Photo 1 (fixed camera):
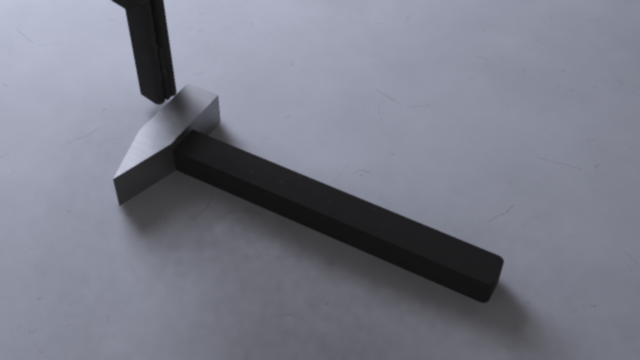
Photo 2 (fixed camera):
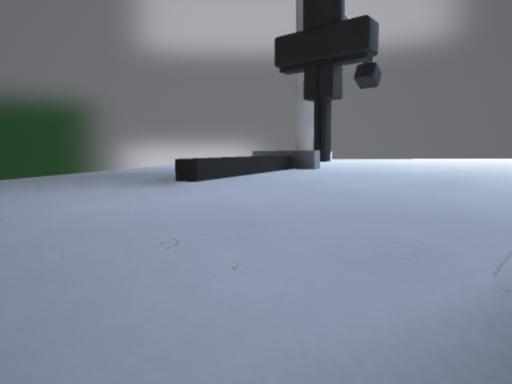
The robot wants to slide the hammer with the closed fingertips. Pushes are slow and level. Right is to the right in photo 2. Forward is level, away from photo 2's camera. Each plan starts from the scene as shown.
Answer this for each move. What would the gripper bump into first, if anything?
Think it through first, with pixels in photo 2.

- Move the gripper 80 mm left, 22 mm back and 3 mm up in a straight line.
Path of the gripper's tip: [322, 161] to [255, 160]
Height above the table: 7 mm to 10 mm
After 16 mm, a finger hits the hammer at [310, 150].
Answer: The hammer

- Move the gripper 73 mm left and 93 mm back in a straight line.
Path of the gripper's tip: [322, 161] to [263, 165]
Height above the table: 7 mm to 7 mm
After 12 mm, a finger hits the hammer at [318, 150].
Answer: The hammer

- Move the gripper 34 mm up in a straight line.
Path of the gripper's tip: [322, 161] to [322, 133]
Height above the table: 7 mm to 42 mm
Nothing is in the way.
Answer: Nothing

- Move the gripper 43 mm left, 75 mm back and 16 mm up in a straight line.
Path of the gripper's tip: [322, 161] to [292, 148]
Height above the table: 7 mm to 23 mm
After 12 mm, a finger hits the hammer at [319, 150].
Answer: The hammer
